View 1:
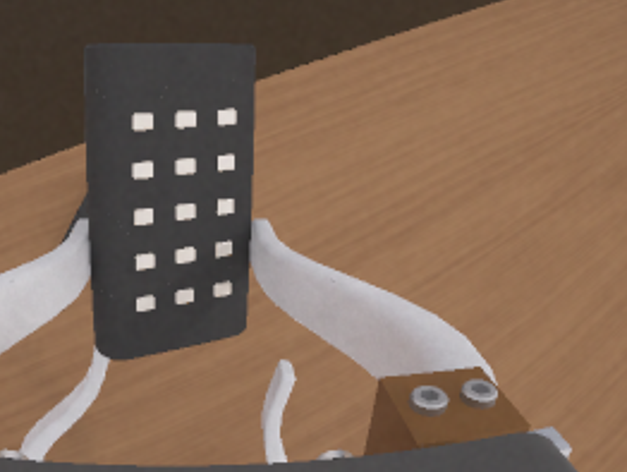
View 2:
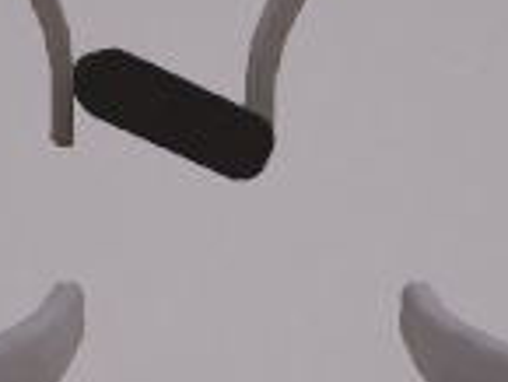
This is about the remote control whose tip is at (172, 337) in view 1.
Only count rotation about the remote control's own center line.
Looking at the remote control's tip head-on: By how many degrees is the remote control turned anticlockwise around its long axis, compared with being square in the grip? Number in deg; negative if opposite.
-24
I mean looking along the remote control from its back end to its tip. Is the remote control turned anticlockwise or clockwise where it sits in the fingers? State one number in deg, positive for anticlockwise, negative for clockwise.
+24
